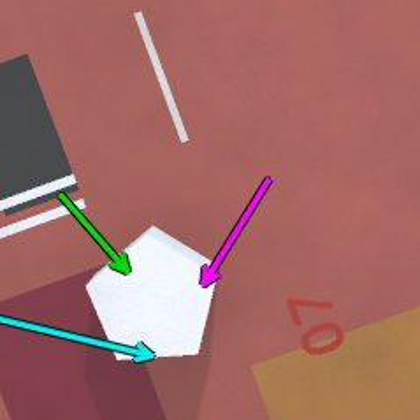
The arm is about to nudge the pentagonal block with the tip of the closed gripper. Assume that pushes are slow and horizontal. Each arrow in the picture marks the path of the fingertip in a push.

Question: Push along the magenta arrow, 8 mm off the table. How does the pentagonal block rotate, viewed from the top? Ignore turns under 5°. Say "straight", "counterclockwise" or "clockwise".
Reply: clockwise
